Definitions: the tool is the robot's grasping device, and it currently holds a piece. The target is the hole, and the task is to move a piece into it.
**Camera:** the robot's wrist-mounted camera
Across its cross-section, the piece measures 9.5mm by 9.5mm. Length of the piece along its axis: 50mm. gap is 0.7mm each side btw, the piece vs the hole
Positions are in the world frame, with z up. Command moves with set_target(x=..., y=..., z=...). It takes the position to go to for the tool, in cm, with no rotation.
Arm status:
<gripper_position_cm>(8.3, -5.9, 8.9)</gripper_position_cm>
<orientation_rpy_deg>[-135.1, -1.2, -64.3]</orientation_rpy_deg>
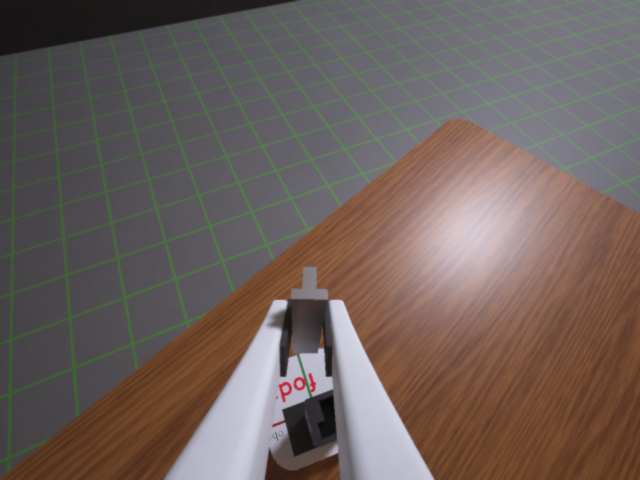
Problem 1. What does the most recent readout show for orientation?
[-135.1, -1.2, -64.3]
